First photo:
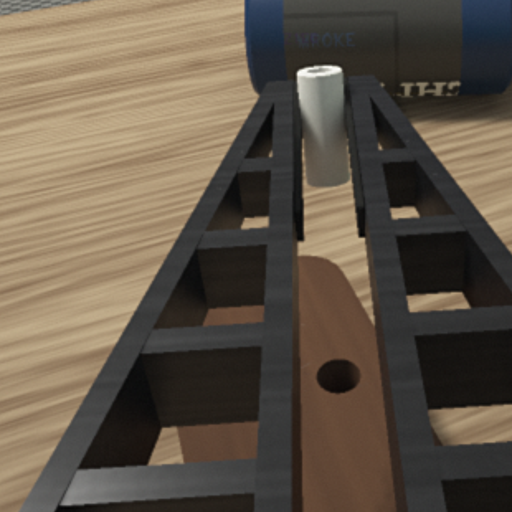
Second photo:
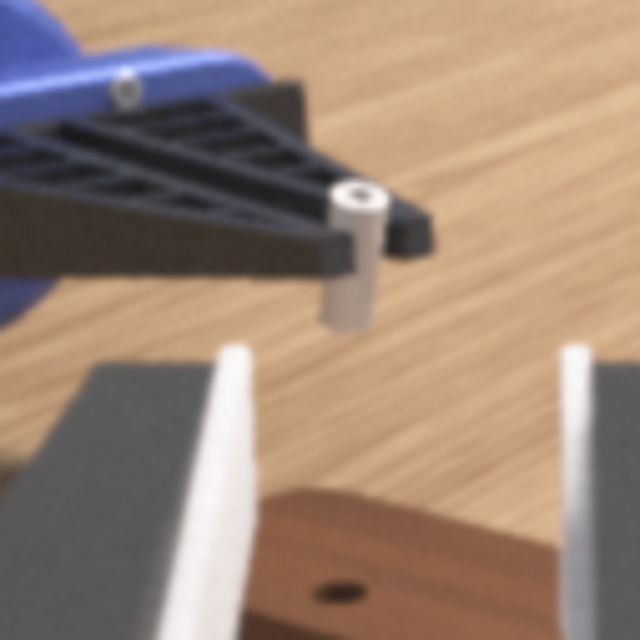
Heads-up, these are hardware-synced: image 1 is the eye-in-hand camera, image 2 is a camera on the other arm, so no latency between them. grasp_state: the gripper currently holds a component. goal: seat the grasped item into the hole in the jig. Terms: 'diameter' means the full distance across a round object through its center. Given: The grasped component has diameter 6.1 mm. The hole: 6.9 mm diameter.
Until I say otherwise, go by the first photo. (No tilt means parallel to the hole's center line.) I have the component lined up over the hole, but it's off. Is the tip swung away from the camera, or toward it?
Toward the camera.
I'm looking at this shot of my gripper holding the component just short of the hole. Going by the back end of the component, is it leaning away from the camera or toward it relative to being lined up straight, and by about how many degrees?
Away from the camera, 14°
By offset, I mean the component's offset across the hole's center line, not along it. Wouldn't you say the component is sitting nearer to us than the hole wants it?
No
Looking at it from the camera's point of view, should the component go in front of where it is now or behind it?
front
